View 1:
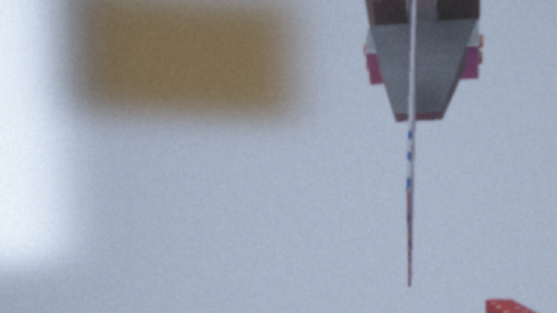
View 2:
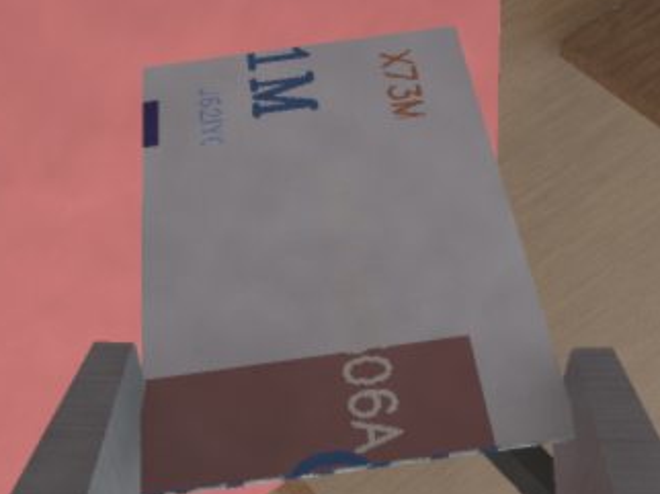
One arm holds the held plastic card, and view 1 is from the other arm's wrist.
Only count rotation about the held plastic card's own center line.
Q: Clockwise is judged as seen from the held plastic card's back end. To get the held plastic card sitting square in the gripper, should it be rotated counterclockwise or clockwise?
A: Clockwise

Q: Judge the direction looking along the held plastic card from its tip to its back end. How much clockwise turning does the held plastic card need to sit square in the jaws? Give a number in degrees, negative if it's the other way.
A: -5

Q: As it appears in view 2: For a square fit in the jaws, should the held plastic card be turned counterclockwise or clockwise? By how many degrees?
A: 5° clockwise

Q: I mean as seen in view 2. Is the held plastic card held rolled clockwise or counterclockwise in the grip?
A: Counterclockwise
